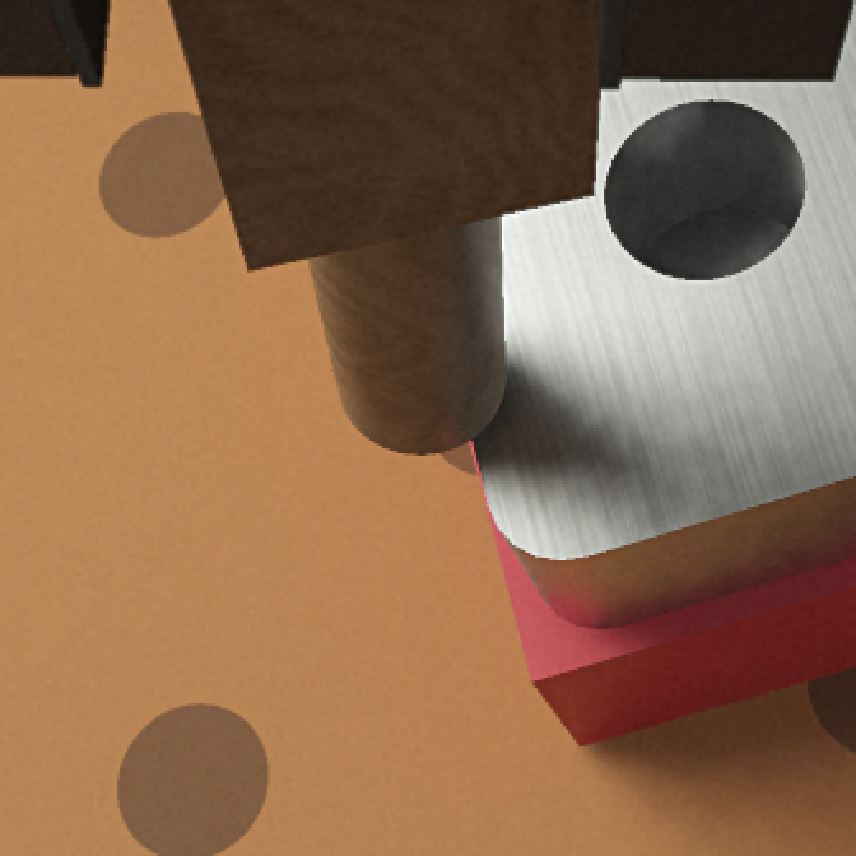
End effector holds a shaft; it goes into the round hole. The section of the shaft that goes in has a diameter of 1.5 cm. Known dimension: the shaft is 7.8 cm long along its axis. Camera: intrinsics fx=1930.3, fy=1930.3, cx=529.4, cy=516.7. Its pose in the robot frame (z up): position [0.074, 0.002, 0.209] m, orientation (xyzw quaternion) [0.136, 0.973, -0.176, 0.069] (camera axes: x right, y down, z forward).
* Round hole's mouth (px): (704, 188)
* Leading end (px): (421, 377)
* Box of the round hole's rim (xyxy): [604, 100, 805, 280]
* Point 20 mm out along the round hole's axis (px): (680, 70)
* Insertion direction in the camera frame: [0.18, 0.32, 0.93]
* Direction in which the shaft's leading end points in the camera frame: [0.00, 0.34, 0.94]
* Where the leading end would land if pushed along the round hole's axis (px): (429, 389)
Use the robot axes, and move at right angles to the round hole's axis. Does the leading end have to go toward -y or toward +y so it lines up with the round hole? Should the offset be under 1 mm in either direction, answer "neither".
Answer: -y
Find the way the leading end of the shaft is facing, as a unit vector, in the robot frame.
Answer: [0.18, -0.03, -0.98]
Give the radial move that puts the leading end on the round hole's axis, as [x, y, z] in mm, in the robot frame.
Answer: [-29.0, -11.2, 0.0]
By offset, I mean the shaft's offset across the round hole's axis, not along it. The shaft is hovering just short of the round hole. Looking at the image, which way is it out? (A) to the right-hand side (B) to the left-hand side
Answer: B
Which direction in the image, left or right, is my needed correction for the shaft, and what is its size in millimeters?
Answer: Right, 29.7 mm
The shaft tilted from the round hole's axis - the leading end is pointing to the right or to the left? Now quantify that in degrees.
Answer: Left, 10°
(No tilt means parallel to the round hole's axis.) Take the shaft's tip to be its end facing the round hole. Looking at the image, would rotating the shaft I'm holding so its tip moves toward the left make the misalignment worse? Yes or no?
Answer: Yes
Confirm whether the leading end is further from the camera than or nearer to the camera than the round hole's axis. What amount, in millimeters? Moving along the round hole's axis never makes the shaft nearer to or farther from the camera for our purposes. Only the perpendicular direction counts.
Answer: Nearer, 9.0 mm
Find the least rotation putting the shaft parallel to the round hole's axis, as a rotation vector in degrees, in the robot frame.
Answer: [2, 10, 0]
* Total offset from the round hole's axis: 31.0 mm
